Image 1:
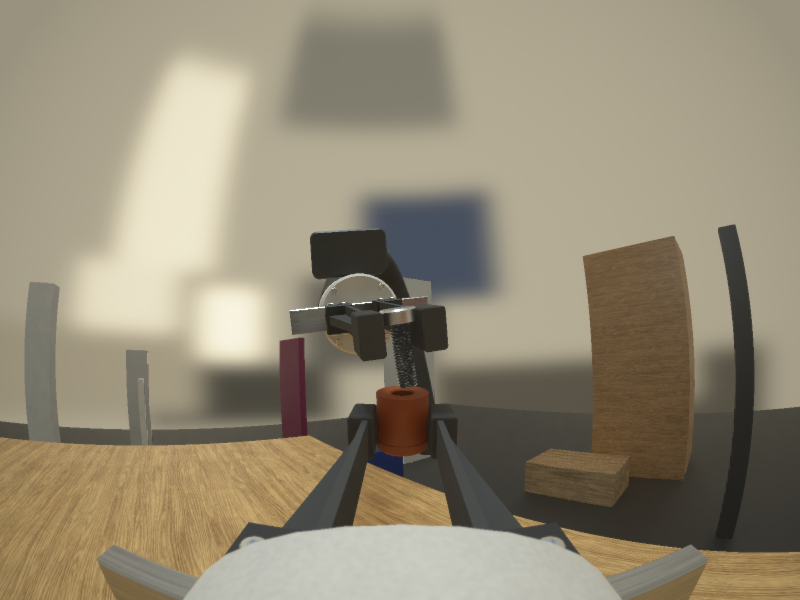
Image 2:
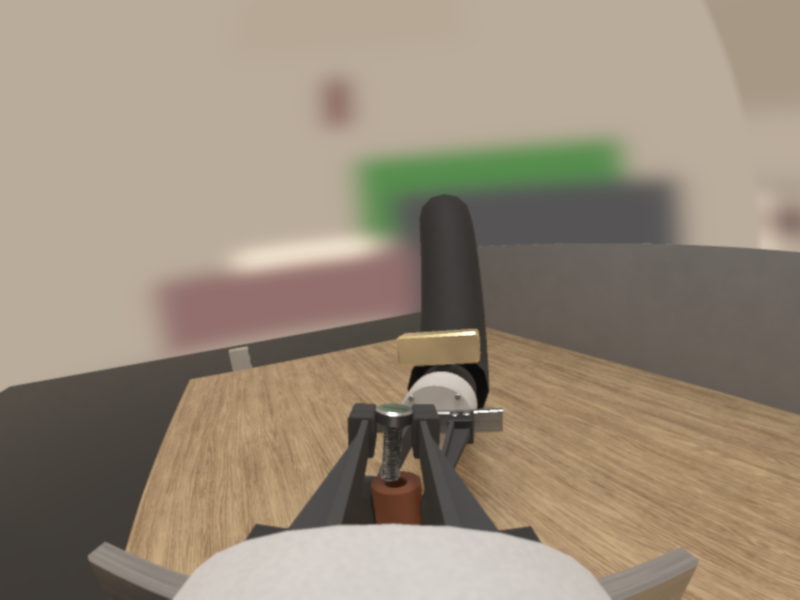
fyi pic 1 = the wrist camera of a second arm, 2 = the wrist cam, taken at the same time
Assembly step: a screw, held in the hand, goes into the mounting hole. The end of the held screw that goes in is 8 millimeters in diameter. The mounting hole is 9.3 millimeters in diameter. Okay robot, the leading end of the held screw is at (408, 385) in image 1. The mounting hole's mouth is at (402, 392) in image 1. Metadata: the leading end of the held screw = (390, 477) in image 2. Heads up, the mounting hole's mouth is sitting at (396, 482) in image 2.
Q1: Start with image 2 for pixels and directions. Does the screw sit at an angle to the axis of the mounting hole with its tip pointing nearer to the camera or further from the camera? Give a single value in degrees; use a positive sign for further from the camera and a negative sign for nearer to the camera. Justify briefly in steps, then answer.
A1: If it were straight, the screw would be seen about 62° from end-on
It's seen about 61° from end-on
Its tail end leans 62 - 61 = 1° nearer to the camera, so its tip points further from the camera
Answer: 1

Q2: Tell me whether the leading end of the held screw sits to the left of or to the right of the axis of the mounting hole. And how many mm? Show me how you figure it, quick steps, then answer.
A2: Tip at (390, 477), mounting hole at (396, 482)
Gap along the axis ≈ 2.6 mm
Pushed straight in, it lands at (390, 482)
Its miss has a component of 5.4 px to the left
Scale that way ≈ 2.32 px/mm
Offset = 5.4 / 2.32 = 2.3 mm
Answer: left, 2.3 mm

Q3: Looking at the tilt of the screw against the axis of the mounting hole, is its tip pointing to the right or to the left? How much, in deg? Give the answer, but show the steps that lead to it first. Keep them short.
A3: Tip at (390, 477)
30 mm back along its center line: (394, 412)
If it were straight, that would be at (383, 412)
The difference has a component of 10.8 px to the right
At about 2.47 px/mm, that's 10.8 / 2.47 = 4.4 mm
Its tail end leans asin(4.4 / 30) = 8° that way, so its tip points to the left
Answer: left, 8°

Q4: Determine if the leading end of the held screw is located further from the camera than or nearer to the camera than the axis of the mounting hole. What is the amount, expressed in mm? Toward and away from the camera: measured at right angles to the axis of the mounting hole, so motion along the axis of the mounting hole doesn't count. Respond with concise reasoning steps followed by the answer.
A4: Image 2: tip at (390, 477), mounting hole at (396, 482)
Image 1: tip at (408, 385), mounting hole at (402, 392)
Let g be the gap along the axis, d the offset away from image 2's camera, and s the offset to the right in image 2
s ≈ -2.3 mm
In image 2 it looks 2.4 mm out along the axis: 0.87 g + 0.49 d = 2.4
In image 1 it looks 2.6 mm out along the axis: 0.96 g - 0.26 d - 0.09 s = 2.6
Solving: g = 2.6 mm, d = 0.3 mm
Answer: further, 0.3 mm

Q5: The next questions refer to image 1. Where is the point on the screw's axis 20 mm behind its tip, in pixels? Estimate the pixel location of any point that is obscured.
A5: (401, 338)

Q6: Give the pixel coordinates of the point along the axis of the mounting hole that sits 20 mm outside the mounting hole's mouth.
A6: (402, 344)

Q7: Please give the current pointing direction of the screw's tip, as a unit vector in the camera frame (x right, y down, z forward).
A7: [0.14, 0.99, 0.08]

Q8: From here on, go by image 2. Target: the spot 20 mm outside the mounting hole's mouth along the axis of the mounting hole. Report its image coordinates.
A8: (391, 440)

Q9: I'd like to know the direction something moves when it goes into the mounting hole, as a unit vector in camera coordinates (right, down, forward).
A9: [0.08, 1.00, 0.02]

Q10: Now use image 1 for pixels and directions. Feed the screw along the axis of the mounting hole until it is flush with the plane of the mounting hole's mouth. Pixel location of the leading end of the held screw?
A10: (408, 391)

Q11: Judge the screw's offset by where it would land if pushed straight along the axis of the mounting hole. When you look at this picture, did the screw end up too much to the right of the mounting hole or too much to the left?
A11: right

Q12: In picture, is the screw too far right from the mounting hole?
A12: Yes
